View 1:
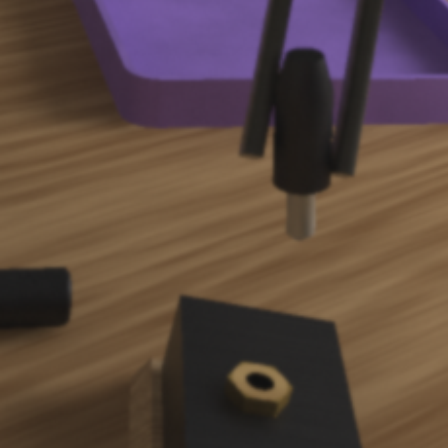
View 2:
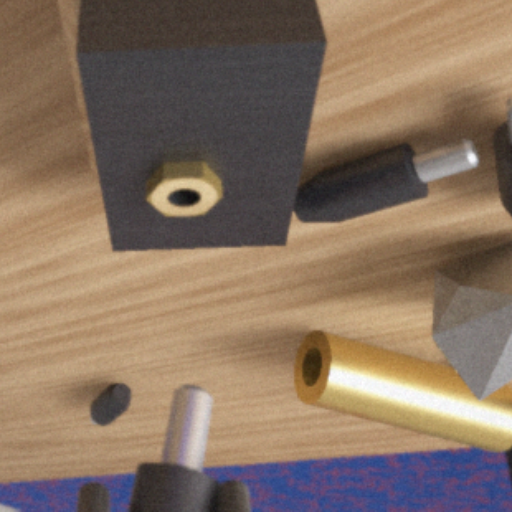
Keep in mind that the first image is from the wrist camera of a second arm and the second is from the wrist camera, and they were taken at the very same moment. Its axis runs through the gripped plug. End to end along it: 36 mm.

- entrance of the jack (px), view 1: x=260, y=381
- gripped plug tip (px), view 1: x=300, y=235
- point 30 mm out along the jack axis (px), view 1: x=298, y=242
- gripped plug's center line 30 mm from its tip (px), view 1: x=304, y=85
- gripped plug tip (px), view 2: x=193, y=389
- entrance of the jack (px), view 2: x=184, y=197
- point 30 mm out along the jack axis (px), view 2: x=194, y=379
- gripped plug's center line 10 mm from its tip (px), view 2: x=180, y=468
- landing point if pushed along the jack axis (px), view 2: x=183, y=197
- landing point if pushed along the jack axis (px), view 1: x=259, y=381
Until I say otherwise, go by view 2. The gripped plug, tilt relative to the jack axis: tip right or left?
right
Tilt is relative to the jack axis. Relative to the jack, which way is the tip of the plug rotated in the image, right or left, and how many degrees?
Right, 13 degrees
